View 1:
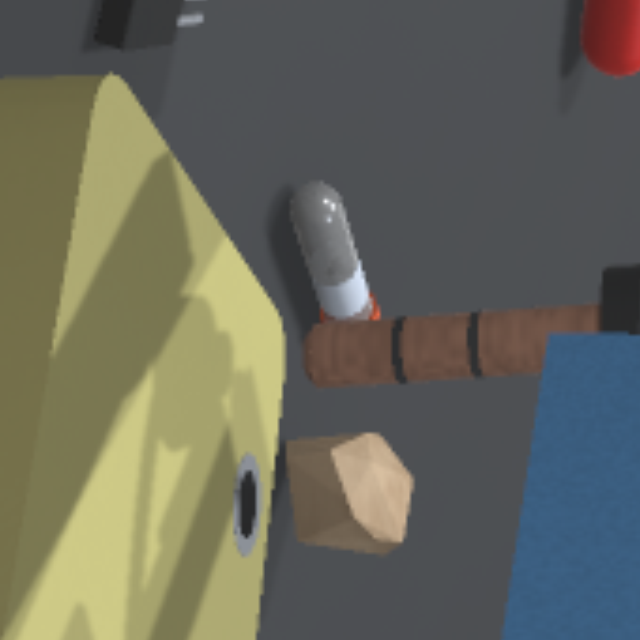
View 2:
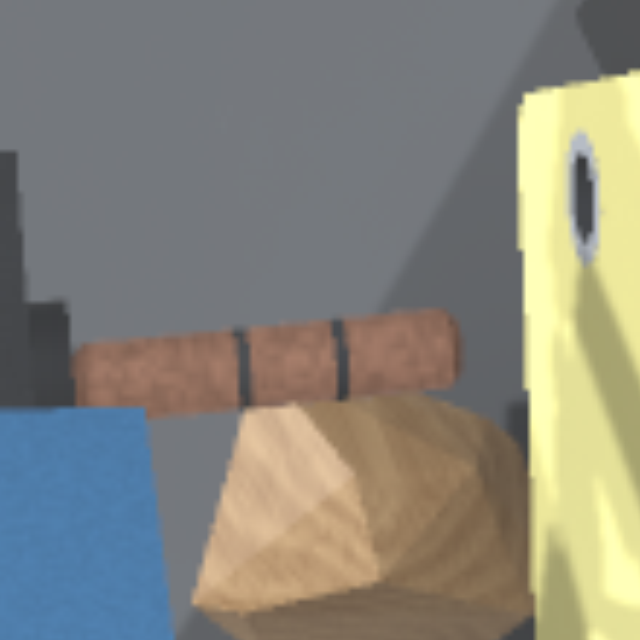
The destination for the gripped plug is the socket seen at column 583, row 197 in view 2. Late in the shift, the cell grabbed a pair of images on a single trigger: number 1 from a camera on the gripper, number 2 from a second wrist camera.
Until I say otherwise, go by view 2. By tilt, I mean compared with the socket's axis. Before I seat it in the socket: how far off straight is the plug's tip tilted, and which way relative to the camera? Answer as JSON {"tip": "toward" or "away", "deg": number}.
{"tip": "toward", "deg": 2}
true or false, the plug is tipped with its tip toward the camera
true
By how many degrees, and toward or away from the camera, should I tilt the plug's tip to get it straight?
2 degrees, away from the camera.
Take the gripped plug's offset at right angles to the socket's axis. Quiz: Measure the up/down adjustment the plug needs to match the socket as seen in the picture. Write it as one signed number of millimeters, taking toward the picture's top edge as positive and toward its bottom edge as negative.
+11 mm
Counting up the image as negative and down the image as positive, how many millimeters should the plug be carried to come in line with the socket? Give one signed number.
-11 mm
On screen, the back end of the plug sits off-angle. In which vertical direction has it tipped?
Down
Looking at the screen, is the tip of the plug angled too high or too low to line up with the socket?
Too high
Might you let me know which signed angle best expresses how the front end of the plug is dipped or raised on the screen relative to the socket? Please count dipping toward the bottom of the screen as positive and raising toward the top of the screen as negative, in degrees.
-2°
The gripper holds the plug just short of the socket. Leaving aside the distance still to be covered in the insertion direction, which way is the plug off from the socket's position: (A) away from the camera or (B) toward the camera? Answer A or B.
A
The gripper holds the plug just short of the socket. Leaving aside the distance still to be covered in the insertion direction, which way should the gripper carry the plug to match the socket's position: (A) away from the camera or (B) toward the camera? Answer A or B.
B
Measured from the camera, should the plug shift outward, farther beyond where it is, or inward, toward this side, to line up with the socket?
Inward
